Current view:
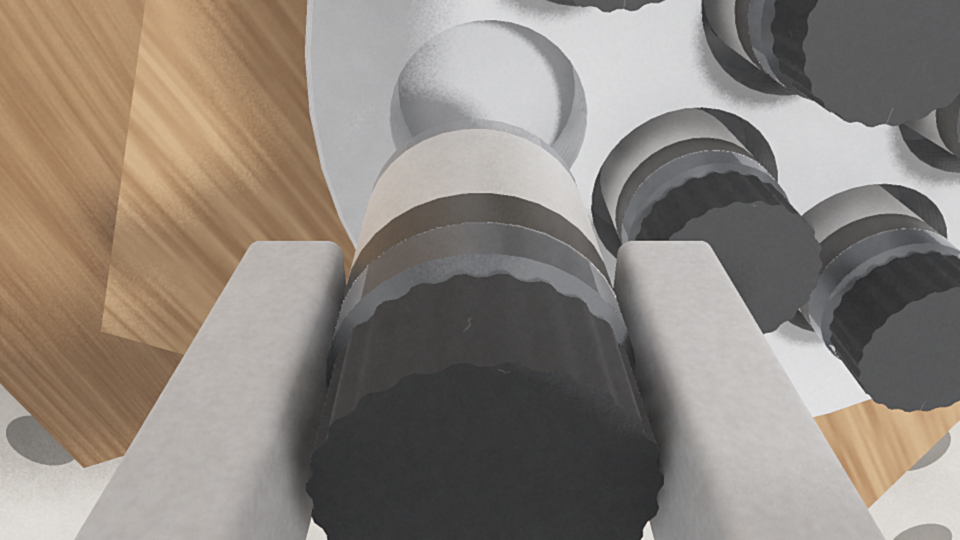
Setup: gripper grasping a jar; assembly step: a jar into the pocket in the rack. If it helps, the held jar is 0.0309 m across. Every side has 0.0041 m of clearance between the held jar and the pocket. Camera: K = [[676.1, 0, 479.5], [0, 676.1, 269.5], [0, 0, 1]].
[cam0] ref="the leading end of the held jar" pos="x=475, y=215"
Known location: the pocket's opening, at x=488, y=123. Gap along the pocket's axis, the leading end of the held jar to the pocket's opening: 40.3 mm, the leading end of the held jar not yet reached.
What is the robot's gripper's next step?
It's lined up and straight, so push it straight in.
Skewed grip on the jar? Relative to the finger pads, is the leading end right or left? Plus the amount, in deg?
left, 1°
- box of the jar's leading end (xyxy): [384, 128, 565, 291]
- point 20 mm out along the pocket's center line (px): x=491, y=161
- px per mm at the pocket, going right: 5.0
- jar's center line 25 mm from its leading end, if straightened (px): x=476, y=312
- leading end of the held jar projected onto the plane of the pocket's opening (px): x=474, y=123
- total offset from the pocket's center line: 2.9 mm
